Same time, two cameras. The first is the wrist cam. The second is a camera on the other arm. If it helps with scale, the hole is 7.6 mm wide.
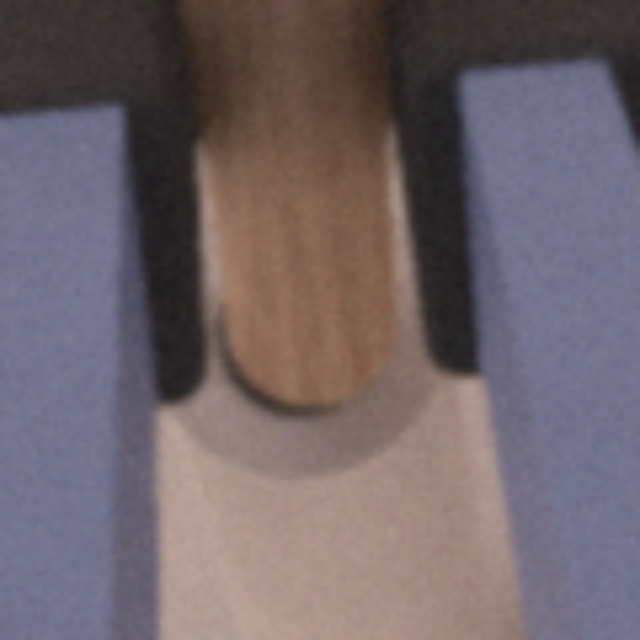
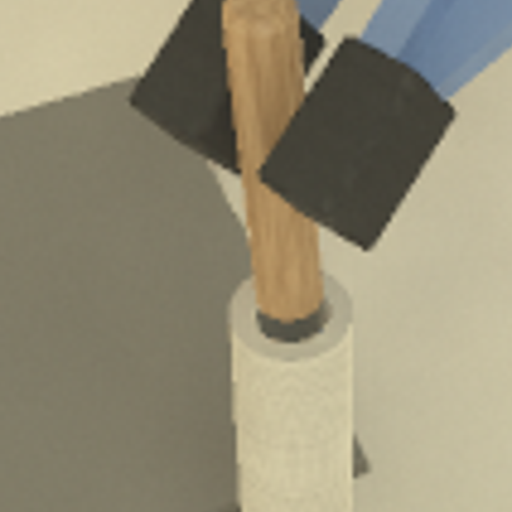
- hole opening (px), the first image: x=298, y=326
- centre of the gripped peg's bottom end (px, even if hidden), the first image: x=314, y=332
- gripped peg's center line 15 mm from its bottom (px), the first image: x=299, y=174
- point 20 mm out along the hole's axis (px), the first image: x=245, y=116
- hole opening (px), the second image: x=291, y=312
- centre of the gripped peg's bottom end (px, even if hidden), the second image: x=290, y=300
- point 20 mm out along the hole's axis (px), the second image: x=287, y=191
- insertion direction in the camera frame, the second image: [-0.05, 0.64, 0.77]
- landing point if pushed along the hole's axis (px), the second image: x=290, y=305
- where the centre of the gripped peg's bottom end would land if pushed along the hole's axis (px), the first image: x=315, y=339
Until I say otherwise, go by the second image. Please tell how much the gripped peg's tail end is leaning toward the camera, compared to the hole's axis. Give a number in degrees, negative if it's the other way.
-2
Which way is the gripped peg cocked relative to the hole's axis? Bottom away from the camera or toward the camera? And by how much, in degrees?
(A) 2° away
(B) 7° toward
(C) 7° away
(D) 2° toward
D
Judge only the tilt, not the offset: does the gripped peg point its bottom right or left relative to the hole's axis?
right
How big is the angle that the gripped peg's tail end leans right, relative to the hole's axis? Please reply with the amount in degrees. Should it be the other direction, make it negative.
-3
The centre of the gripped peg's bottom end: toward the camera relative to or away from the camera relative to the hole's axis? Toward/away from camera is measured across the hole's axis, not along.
away
